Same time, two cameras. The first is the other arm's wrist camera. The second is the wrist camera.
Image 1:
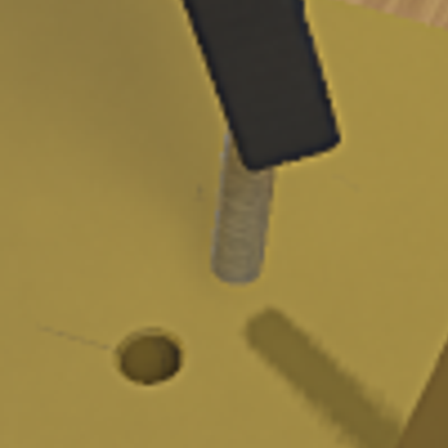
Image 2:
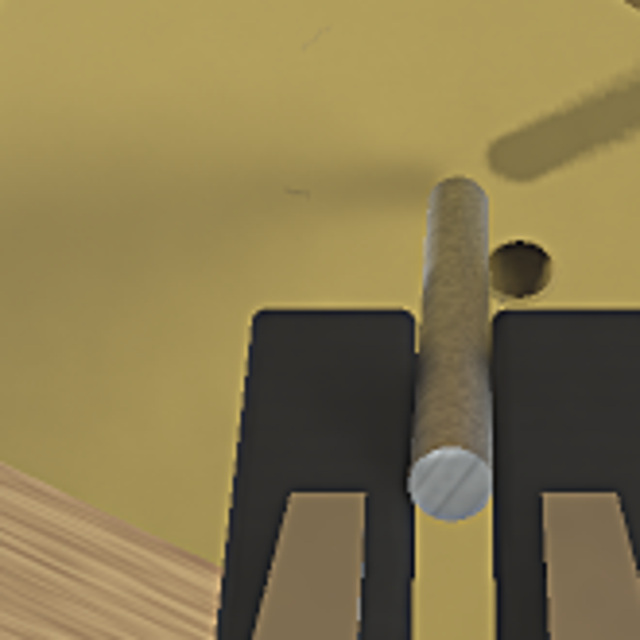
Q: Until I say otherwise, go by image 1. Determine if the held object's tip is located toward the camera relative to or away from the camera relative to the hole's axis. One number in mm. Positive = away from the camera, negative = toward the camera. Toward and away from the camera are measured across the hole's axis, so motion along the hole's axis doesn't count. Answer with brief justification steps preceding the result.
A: Image 1: leading end at (236, 265), hole at (150, 356)
Image 2: leading end at (458, 205), hole at (519, 273)
Let g be the gap along the axis, d the offset away from image 1's camera, and s the offset to the right in image 1
s ≈ 8.2 mm
In image 1 it looks 6.3 mm out along the axis: 0.62 g + 0.78 d - 0.02 s = 6.3
In image 2 it looks -4.2 mm across the axis (right is positive): -0.99 d + 0.11 s = -4.2
Solving: g = 3.9 mm, d = 5.2 mm
=> +5.2
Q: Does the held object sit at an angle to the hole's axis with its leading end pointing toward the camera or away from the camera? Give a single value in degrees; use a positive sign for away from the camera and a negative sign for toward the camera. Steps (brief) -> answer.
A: Leading end at (236, 265)
10 mm back along its center line: (246, 182)
If it were straight, that would be at (225, 185)
The difference has a component of 1.4 px away from the camera
At about 9.5 px/mm, that's 1.4 / 9.5 = 0.1 mm
Its rear end leans asin(0.1 / 10) = 1° that way, so its leading end points toward the camera
=> -1
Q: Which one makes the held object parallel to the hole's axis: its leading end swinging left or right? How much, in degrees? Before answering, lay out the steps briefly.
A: Leading end at (236, 265)
10 mm back along its center line: (246, 182)
If it were straight, that would be at (225, 185)
The difference has a component of 21.9 px right
At about 12.48 px/mm, that's 21.9 / 12.48 = 1.8 mm
Its rear end leans asin(1.8 / 10) = 10° that way, so its leading end points left
=> right, 10 deg
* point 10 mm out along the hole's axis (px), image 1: (136, 279)
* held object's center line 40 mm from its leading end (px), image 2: (451, 481)
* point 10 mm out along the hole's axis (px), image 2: (523, 349)
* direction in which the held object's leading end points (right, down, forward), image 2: [0.01, -0.41, 0.91]
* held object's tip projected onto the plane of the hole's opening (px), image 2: (458, 177)
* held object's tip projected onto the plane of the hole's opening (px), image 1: (240, 295)
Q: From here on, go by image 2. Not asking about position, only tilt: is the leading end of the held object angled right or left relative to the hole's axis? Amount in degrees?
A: 0 deg
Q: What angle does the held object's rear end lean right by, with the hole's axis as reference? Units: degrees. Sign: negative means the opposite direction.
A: 0
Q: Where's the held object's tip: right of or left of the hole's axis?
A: left
